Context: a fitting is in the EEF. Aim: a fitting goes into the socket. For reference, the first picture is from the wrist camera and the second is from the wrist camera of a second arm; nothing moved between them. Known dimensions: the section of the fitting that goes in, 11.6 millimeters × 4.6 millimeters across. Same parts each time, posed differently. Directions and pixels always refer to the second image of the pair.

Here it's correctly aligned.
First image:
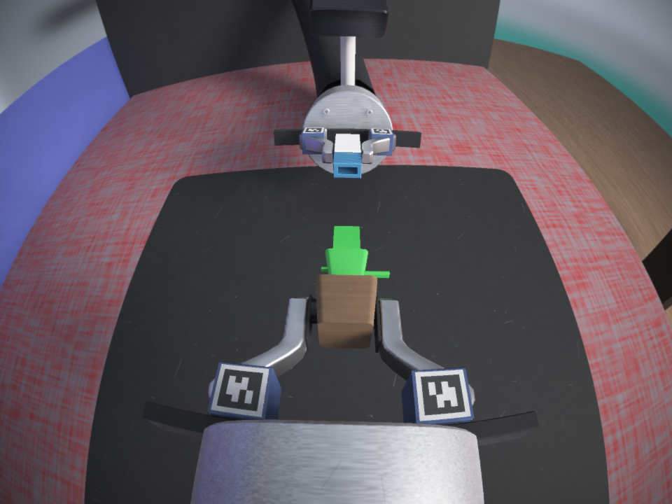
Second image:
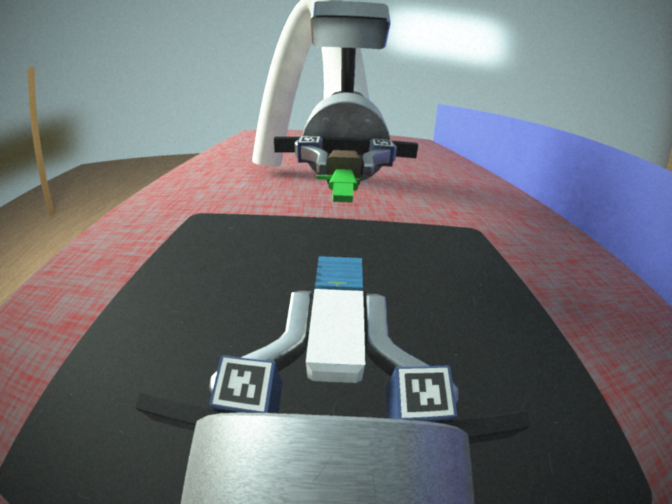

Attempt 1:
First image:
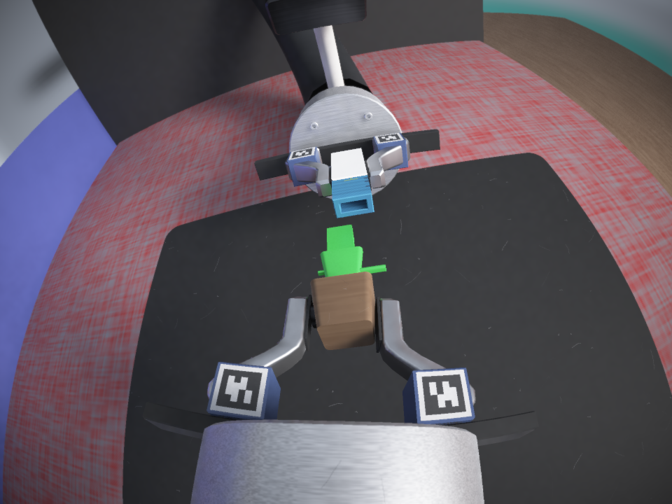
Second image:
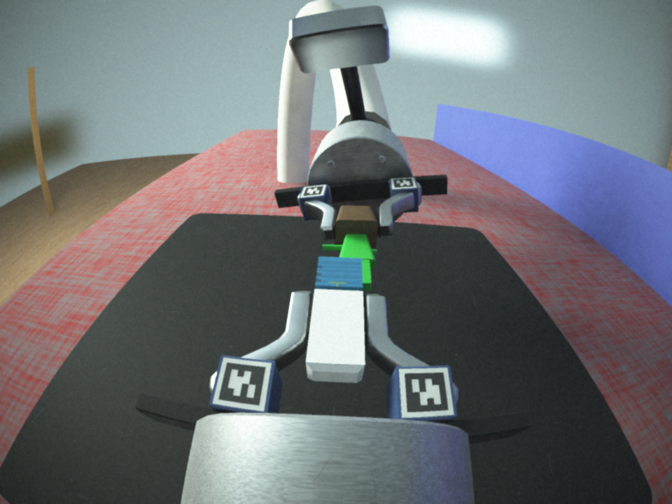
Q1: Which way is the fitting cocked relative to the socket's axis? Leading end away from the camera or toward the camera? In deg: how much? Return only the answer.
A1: 1 degree toward

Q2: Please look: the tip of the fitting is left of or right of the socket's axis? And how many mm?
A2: 7.7 mm right

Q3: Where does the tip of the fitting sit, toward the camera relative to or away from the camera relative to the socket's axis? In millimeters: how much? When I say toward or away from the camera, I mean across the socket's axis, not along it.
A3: 12.0 mm away

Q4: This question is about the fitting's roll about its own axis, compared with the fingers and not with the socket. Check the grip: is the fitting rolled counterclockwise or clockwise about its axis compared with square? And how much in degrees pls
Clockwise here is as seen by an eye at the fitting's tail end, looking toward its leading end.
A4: 10 degrees counterclockwise

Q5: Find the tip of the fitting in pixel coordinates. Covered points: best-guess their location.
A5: (357, 286)

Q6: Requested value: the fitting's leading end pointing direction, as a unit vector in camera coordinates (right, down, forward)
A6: [-0.03, 0.62, -0.79]

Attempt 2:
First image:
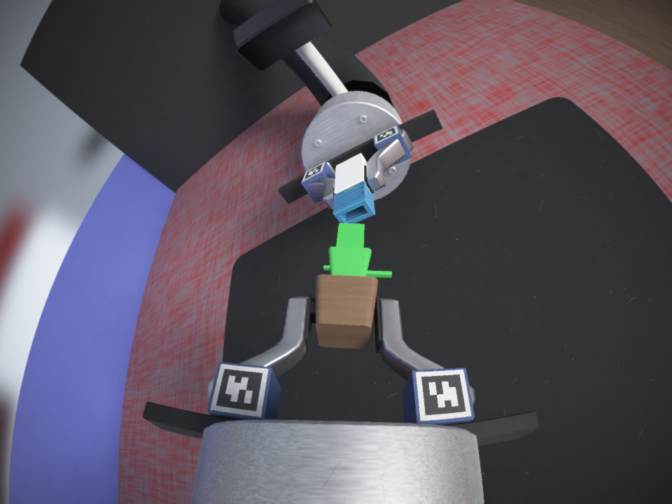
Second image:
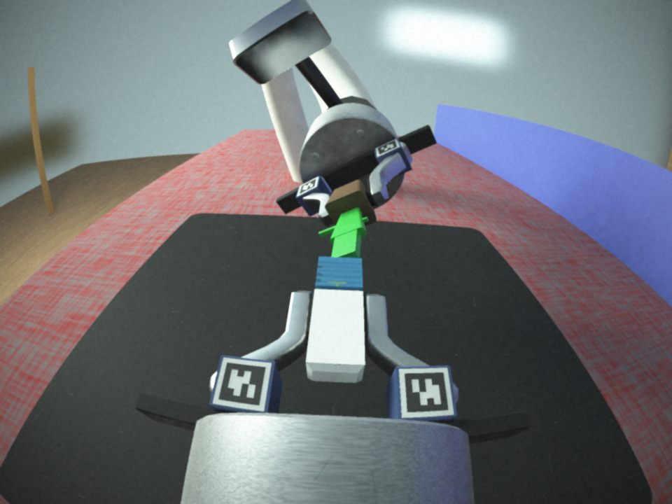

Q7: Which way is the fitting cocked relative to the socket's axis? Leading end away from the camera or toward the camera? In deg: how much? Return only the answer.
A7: 0 degrees

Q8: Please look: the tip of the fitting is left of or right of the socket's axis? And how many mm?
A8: 2.2 mm right

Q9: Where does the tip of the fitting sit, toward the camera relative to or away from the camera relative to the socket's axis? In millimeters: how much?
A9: 1.4 mm away

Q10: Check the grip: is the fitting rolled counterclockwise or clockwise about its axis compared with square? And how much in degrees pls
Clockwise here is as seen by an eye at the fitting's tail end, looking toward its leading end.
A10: 2 degrees counterclockwise

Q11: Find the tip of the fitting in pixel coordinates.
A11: (345, 258)

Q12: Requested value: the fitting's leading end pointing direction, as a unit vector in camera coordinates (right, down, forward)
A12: [-0.10, 0.62, -0.78]

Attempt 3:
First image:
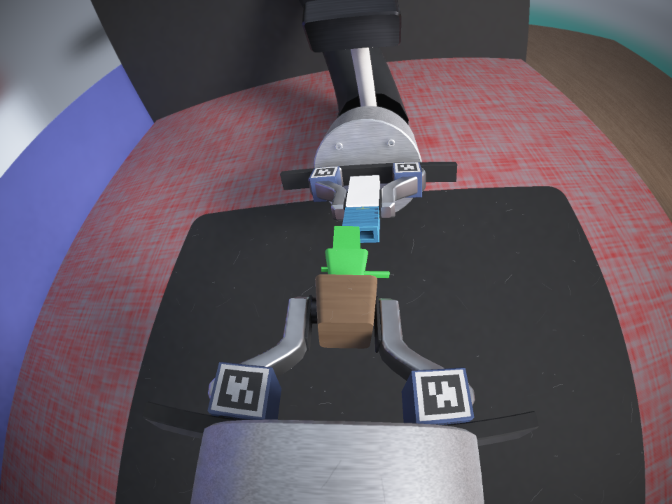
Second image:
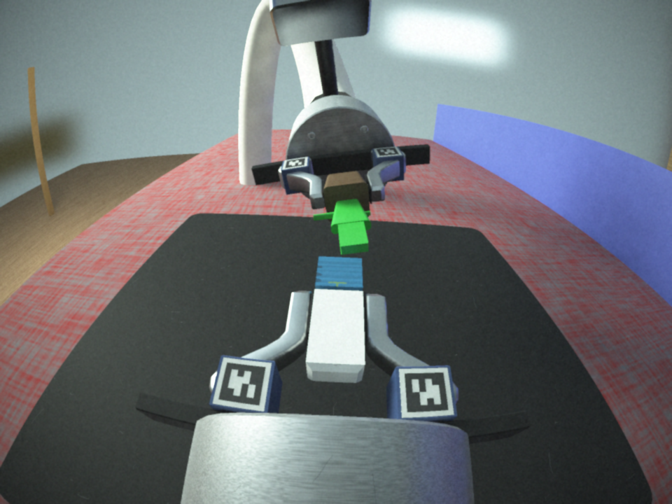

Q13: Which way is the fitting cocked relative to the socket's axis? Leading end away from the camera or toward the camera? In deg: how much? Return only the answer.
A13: 0 degrees

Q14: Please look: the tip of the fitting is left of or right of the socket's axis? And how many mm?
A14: 5.9 mm right

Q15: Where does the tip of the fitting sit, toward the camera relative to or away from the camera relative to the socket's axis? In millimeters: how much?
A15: 6.5 mm toward

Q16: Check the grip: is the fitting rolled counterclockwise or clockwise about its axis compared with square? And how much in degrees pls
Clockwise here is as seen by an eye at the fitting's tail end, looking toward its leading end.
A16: 0 degrees

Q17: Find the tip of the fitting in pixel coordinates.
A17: (354, 248)

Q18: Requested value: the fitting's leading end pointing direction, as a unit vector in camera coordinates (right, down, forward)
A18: [0.05, 0.63, -0.78]

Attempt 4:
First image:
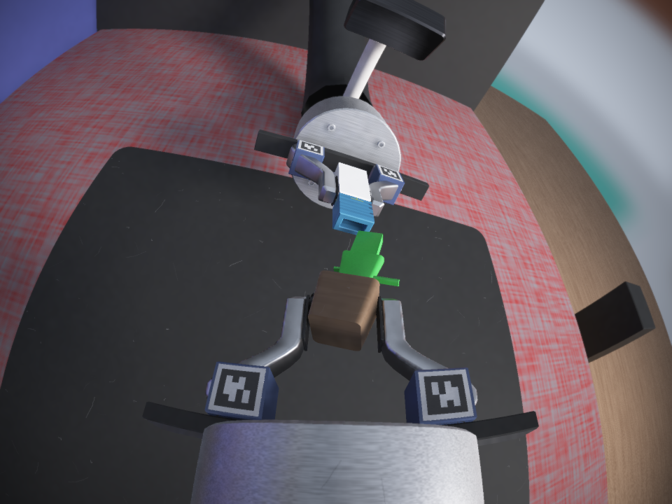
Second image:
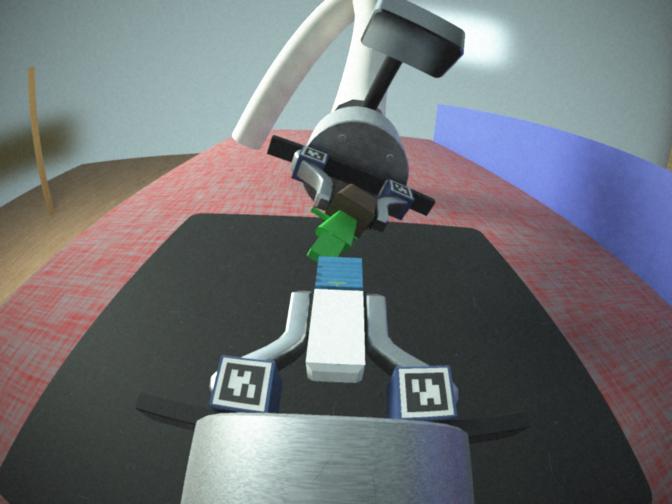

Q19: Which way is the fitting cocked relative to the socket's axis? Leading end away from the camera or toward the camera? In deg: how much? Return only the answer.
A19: 1 degree toward

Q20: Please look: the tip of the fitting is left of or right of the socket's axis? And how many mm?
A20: 8.5 mm left

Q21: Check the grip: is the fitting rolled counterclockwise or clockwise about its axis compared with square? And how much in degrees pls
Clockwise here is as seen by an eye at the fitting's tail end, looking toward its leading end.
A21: 4 degrees counterclockwise

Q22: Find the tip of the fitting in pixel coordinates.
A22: (320, 259)

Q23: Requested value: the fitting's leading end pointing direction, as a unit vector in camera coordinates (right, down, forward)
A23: [-0.33, 0.56, -0.76]
